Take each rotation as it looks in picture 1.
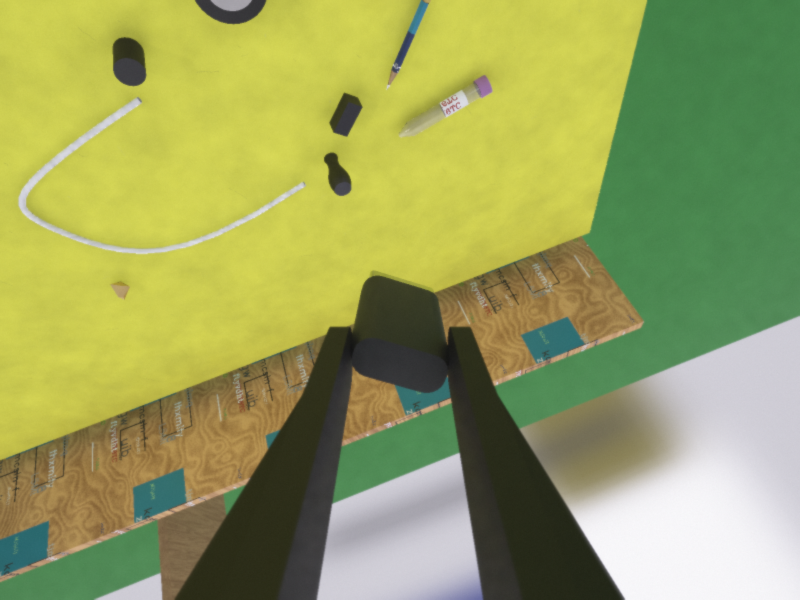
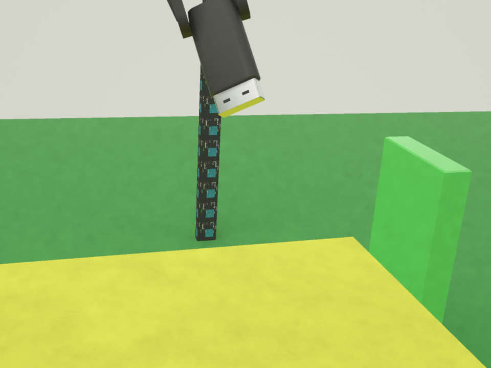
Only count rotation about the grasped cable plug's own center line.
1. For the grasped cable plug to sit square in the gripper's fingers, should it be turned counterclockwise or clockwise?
counterclockwise
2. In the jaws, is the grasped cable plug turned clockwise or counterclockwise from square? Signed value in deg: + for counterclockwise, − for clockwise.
-18
